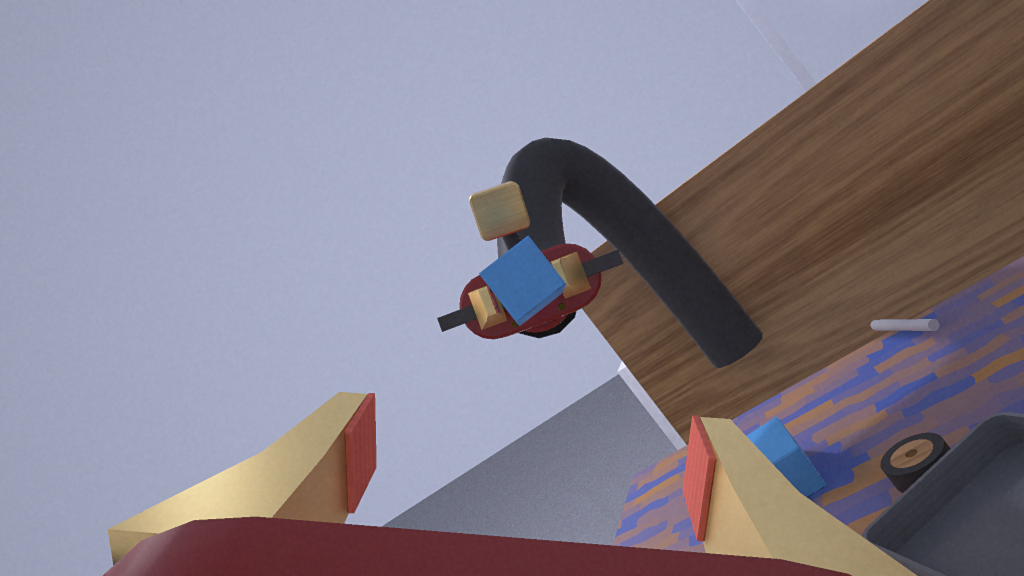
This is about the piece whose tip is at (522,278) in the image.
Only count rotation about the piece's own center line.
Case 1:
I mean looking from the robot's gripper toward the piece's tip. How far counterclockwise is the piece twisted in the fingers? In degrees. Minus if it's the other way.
-17.2
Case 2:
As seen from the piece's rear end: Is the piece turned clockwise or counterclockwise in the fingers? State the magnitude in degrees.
Clockwise, 17.2°
